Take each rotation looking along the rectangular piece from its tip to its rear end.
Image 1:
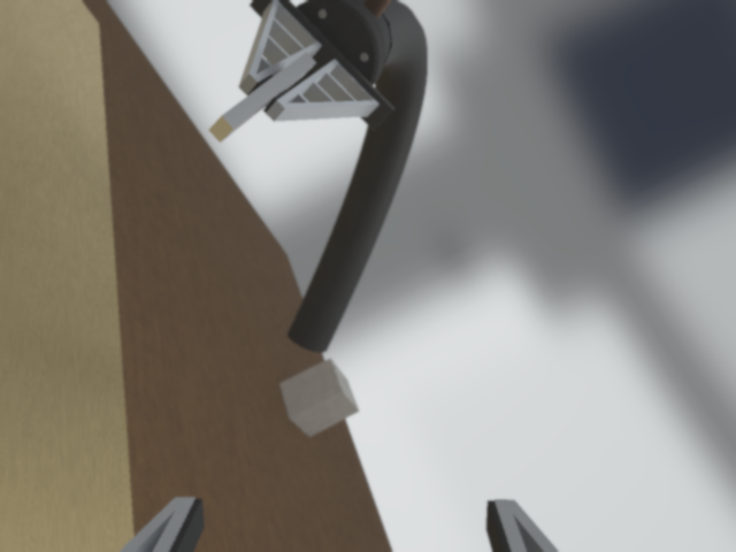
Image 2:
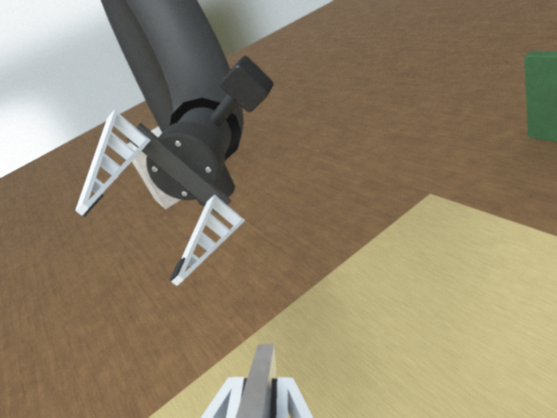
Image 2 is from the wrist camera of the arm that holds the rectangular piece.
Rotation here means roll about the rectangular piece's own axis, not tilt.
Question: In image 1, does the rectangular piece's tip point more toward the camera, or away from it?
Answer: Toward
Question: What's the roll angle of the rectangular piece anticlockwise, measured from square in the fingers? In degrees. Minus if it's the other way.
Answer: -4.7
